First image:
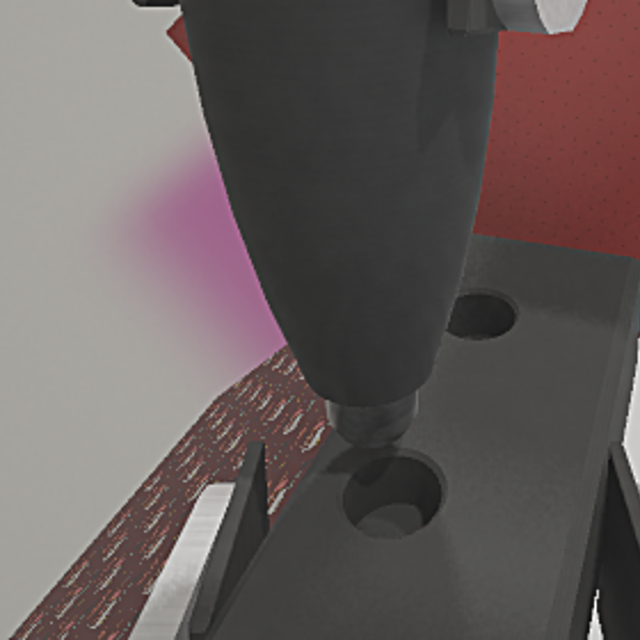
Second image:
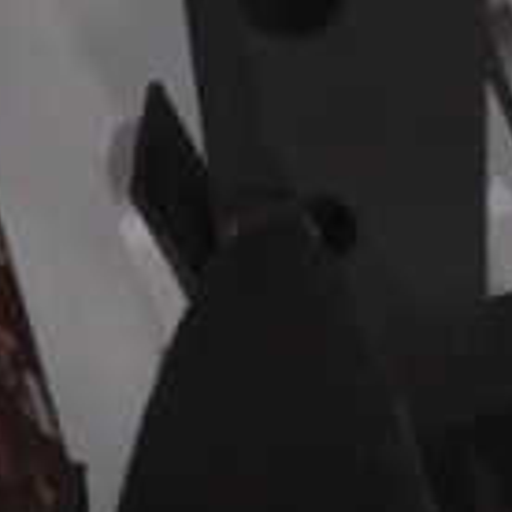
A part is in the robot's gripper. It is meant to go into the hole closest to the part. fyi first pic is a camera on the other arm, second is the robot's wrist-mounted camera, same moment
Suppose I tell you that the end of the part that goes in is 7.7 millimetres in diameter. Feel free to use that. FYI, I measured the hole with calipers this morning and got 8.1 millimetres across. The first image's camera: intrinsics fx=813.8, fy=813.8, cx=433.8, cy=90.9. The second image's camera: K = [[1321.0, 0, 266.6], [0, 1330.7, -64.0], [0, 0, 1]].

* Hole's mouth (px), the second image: (310, 231)
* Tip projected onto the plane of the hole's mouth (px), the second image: (272, 202)
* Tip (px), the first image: (373, 420)
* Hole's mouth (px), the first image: (391, 490)
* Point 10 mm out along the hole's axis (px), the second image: (314, 319)
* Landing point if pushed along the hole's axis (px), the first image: (376, 448)
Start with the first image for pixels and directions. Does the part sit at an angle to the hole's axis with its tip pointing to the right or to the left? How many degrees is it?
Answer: 1.1 deg left
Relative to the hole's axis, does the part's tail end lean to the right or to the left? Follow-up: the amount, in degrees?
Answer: 1.1 deg right
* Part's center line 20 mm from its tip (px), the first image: (359, 209)
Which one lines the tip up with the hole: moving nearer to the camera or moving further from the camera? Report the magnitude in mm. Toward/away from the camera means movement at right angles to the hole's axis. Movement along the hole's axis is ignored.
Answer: 4.6 mm nearer
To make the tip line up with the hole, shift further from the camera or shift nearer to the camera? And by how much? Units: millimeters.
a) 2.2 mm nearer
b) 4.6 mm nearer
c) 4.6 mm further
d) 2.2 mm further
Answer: b
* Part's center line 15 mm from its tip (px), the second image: (274, 364)
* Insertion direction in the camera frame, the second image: [0.00, -0.51, 0.86]
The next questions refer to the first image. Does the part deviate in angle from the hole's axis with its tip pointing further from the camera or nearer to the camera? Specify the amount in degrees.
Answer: 1.8 deg nearer
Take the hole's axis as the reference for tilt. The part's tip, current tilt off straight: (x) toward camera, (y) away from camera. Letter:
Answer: x
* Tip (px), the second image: (272, 227)
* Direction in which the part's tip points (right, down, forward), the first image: [0.03, 0.94, 0.34]
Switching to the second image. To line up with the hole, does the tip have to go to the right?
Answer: Yes
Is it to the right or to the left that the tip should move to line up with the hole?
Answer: Right
